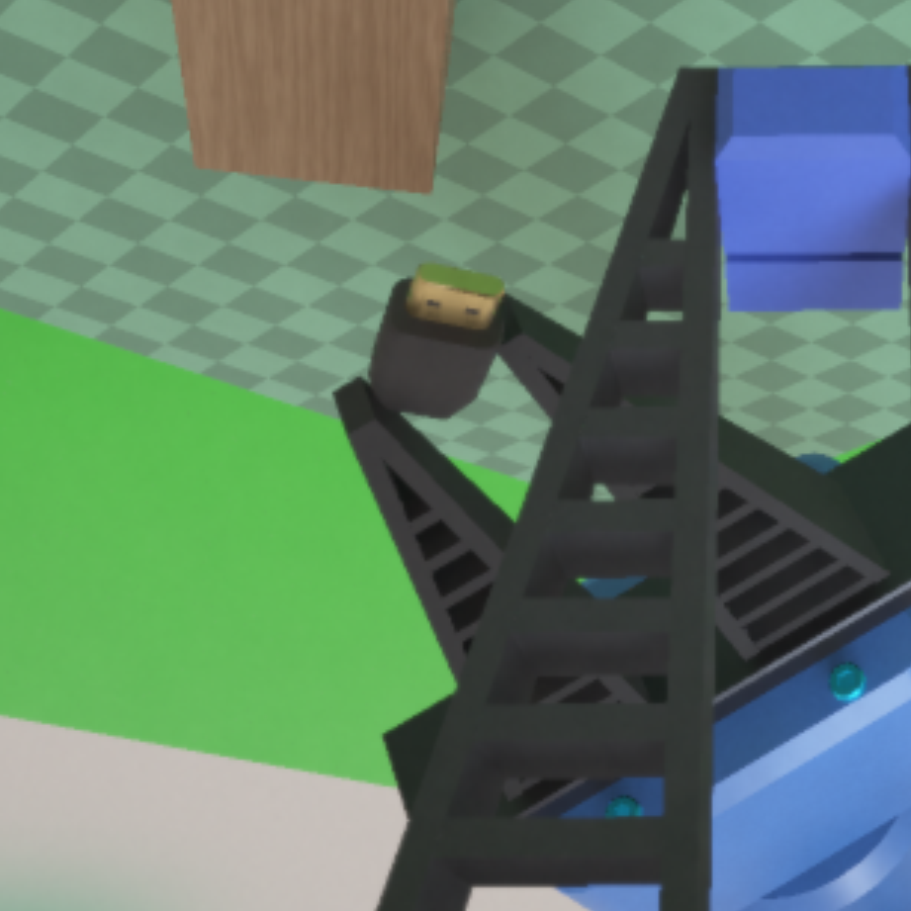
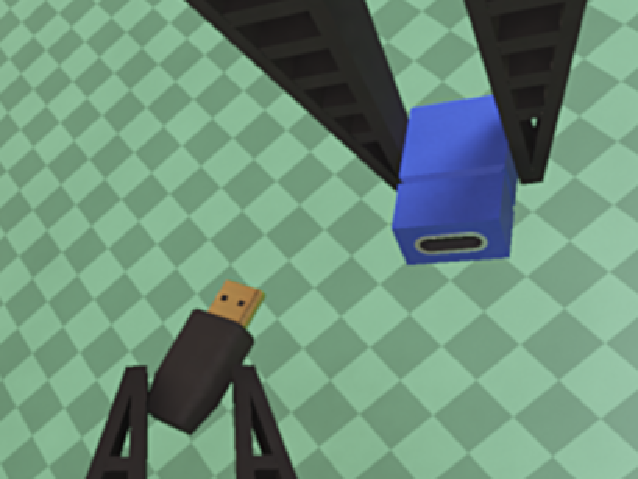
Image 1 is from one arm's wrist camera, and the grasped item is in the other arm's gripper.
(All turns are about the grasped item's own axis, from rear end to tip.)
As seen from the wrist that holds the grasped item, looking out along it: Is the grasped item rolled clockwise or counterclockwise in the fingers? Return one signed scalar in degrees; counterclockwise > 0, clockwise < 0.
34

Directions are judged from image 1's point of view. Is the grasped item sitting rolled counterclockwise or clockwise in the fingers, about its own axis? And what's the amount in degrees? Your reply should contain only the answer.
clockwise, 34 degrees

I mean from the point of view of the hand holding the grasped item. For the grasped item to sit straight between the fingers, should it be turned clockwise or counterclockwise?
clockwise
